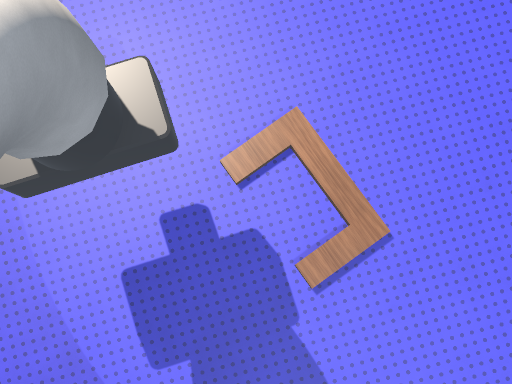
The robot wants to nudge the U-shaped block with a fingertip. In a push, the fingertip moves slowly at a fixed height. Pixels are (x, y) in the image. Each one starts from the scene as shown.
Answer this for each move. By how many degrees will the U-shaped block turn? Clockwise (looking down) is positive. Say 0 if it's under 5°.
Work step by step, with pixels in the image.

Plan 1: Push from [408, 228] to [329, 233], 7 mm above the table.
Center of mass: [313, 189]
Looking along the push, its line passes 43 mm left of the center of mass.
Pushing on the left turns it clockwise.
Answer: 28

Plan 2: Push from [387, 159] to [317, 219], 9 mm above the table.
Center of mass: [313, 189]
Looking along the push, its line passes 24 mm left of the center of mass.
Pushing on the left turns it clockwise.
Answer: 30

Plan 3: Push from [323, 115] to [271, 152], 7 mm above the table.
Center of mass: [313, 189]
Looking along the push, its line passes 53 mm right of the center of mass.
Pushing on the right turns it counterclockwise.
Answer: -27
